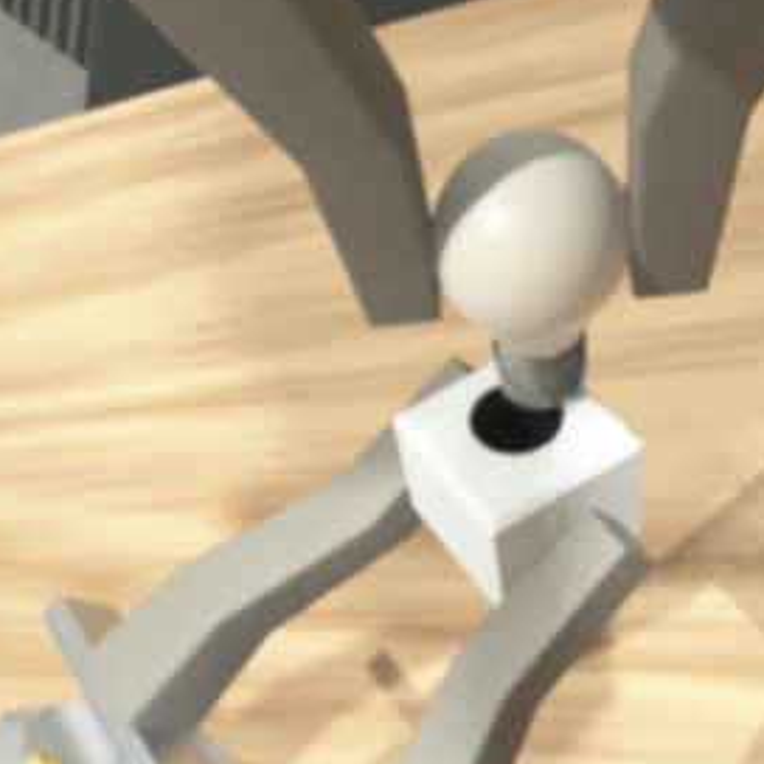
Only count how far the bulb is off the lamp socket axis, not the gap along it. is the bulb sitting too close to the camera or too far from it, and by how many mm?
too far from the camera, 6.4 mm

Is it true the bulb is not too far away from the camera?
No

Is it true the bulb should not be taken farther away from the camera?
Yes

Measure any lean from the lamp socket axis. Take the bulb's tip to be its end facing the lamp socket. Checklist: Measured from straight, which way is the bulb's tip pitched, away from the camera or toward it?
The tip is pitched 9° away from the camera.

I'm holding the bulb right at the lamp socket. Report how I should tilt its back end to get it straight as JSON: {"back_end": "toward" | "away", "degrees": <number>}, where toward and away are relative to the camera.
{"back_end": "away", "degrees": 9}

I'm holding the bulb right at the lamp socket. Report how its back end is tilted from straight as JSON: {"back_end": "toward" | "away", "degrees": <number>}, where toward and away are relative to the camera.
{"back_end": "toward", "degrees": 9}

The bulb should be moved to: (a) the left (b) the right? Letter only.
a

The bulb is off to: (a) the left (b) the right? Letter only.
b
